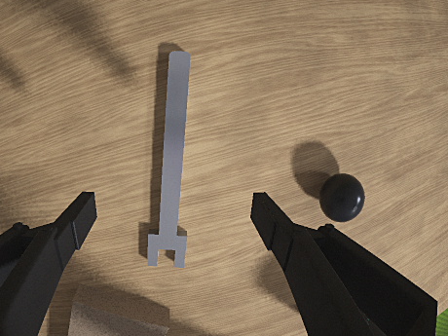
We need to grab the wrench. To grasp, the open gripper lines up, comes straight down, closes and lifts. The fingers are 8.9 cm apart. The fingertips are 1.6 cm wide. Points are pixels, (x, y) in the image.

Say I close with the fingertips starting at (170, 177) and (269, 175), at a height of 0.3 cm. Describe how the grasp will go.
A finger hits the wrench on the way in.
